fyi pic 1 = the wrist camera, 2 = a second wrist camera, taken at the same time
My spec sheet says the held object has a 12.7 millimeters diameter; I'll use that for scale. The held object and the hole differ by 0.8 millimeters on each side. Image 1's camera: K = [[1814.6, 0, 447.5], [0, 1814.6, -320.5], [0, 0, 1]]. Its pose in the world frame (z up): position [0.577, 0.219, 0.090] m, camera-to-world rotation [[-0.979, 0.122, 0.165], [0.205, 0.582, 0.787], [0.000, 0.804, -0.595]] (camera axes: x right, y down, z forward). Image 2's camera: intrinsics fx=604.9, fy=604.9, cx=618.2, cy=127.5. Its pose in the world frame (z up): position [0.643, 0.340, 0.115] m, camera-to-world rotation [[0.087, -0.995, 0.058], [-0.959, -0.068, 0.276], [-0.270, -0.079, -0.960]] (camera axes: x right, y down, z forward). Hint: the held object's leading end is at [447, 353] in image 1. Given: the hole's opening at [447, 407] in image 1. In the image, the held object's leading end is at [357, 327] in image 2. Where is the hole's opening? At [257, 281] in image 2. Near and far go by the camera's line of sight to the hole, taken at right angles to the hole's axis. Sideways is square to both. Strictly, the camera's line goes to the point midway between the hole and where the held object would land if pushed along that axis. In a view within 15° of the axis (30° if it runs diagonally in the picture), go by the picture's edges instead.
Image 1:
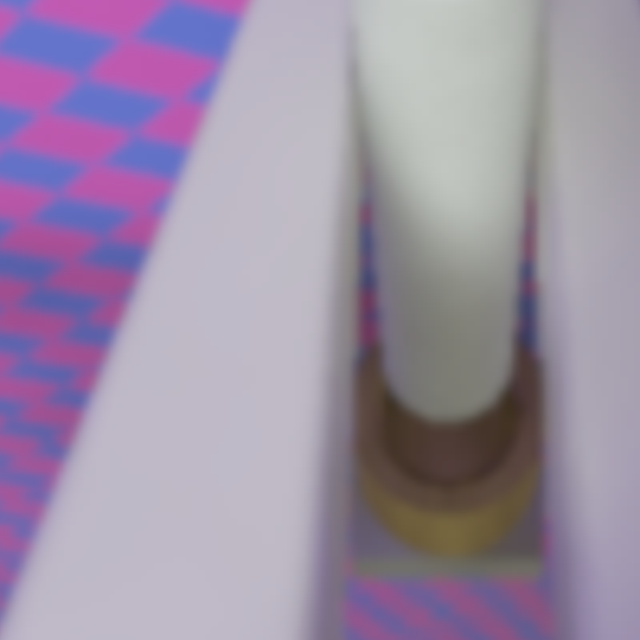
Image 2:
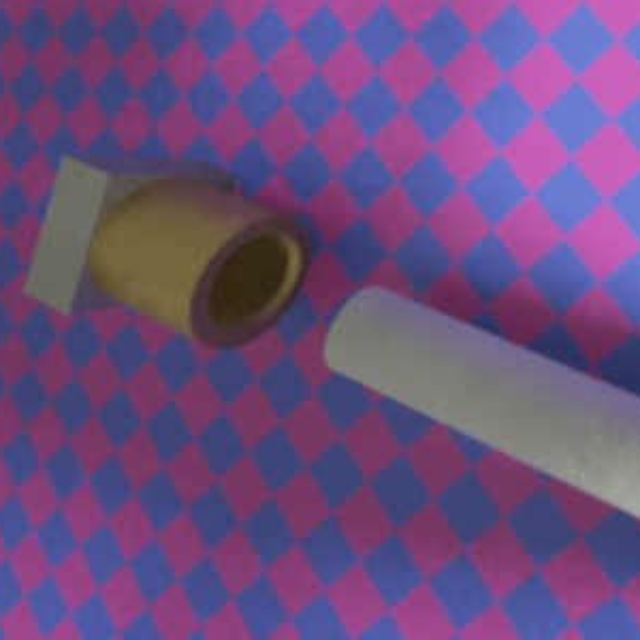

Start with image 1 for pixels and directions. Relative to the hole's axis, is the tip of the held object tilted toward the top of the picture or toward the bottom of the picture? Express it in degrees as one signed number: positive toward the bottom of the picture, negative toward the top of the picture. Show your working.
Tip at [447, 353]
50 mm back along its center line: [447, 159]
If it were straight, that would be at [447, 162]
The difference has a component of 2.9 px toward the top of the picture
At about 12.44 px/mm, that's 2.9 / 12.44 = 0.2 mm
Its rear end leans asin(0.2 / 50) = 0° that way
Answer: 0

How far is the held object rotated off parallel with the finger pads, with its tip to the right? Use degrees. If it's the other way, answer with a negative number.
0

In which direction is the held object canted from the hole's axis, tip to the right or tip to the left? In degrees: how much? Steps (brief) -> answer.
Tip at [447, 353]
50 mm back along its center line: [447, 159]
If it were straight, that would be at [447, 162]
The difference has a component of 0.8 px to the right
At about 12.94 px/mm, that's 0.8 / 12.94 = 0.1 mm
Its rear end leans asin(0.1 / 50) = 0° that way
Answer: 0 degrees
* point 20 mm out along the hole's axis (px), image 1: [447, 352]
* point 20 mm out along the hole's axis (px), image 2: [357, 327]
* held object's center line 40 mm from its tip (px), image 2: [602, 438]
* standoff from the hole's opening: 20.1 mm
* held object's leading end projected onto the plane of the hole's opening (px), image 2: [256, 281]
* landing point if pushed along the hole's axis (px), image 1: [447, 408]

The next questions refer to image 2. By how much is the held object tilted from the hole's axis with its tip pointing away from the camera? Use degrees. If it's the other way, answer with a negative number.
0
